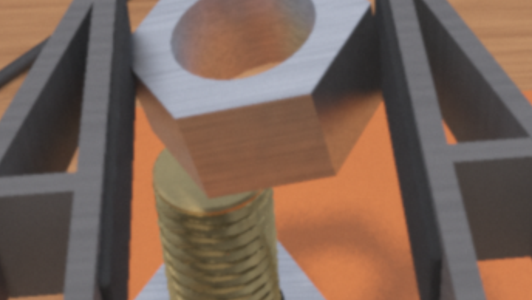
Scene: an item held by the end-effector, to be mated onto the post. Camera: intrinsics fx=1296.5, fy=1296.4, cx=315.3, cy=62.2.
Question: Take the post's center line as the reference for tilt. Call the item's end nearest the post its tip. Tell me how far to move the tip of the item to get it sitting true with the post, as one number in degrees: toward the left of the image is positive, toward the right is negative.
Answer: 11.1°

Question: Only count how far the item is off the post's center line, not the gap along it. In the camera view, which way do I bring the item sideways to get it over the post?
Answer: To the left

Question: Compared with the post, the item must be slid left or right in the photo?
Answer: Left

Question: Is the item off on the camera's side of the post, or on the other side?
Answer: the camera's side

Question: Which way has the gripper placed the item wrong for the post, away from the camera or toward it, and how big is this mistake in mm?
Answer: Toward the camera, 4 mm.

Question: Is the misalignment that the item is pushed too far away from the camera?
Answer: No
